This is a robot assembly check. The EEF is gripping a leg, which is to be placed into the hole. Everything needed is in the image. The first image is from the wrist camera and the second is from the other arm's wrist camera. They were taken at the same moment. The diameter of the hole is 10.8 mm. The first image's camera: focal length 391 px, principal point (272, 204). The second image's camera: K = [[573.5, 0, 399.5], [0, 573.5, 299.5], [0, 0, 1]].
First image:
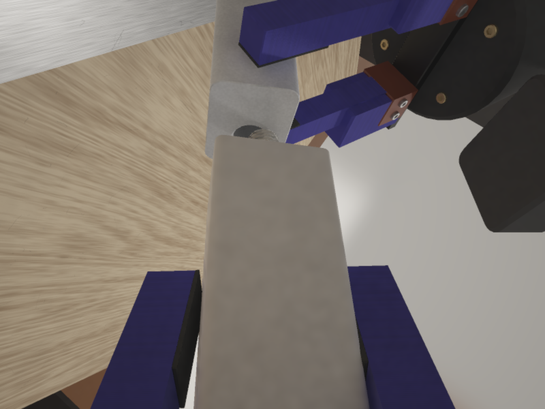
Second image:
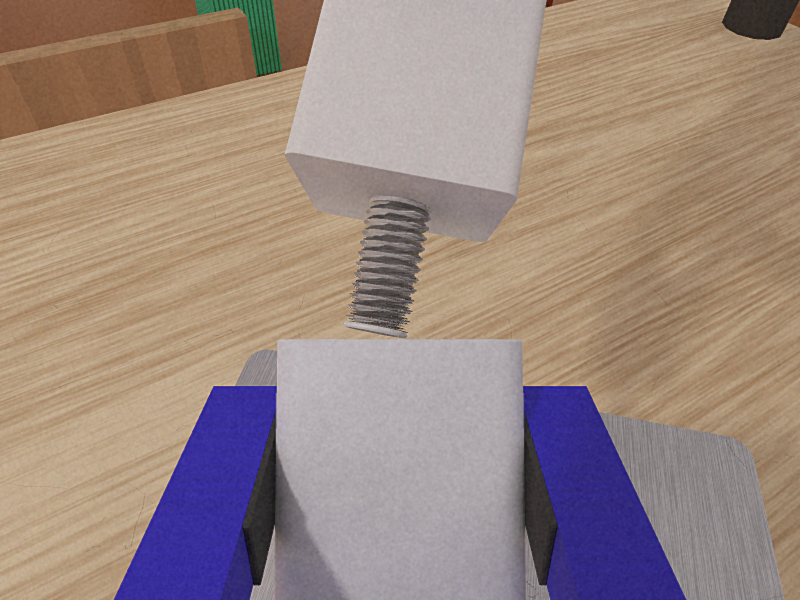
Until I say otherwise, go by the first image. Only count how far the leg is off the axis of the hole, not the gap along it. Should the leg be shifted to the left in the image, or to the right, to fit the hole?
It should be shifted to the left.

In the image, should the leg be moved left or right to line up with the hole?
Left

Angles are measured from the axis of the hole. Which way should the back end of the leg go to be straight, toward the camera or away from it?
Away from the camera, by 11°.

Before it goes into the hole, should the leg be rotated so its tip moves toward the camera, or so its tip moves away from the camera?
It should be rotated so its tip moves toward the camera.
